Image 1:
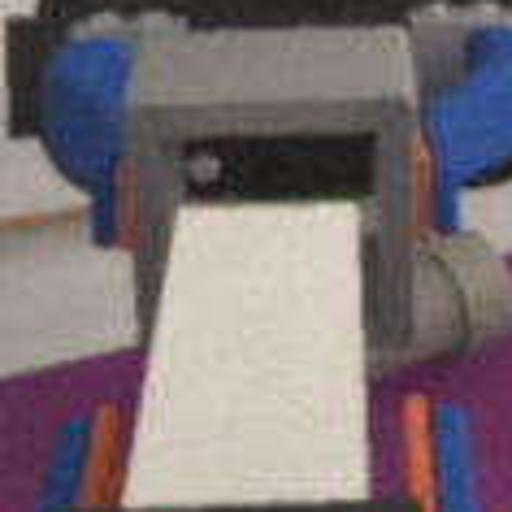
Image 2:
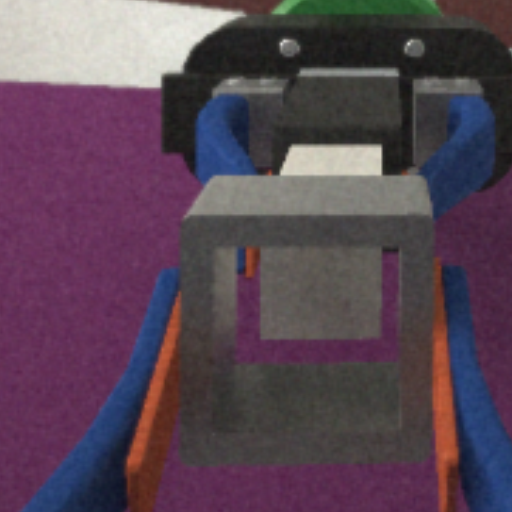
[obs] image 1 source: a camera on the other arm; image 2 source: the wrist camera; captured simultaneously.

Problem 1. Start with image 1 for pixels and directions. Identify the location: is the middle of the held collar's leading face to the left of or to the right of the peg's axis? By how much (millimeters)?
0 mm
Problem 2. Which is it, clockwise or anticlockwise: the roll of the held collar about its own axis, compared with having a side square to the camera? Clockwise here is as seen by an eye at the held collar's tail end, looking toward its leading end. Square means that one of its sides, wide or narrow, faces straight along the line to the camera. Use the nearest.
clockwise
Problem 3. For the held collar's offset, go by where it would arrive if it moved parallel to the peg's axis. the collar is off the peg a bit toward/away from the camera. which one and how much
toward, 2 mm
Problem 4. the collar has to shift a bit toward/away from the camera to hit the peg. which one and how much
away, 2 mm
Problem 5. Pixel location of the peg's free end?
(271, 283)
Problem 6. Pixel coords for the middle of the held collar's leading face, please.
(273, 230)
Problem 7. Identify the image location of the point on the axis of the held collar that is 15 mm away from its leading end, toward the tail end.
(278, 159)
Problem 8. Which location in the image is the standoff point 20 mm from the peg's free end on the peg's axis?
(277, 182)
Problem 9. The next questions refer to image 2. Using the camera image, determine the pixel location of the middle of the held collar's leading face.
(317, 283)
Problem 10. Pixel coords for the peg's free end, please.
(321, 279)
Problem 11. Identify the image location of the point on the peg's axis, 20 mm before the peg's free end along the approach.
(310, 342)
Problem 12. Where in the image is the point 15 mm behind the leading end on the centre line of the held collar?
(308, 331)
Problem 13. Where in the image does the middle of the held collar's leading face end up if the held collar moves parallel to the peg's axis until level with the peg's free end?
(320, 265)
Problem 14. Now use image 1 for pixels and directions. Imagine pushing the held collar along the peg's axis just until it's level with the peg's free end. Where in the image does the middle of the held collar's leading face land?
(271, 265)
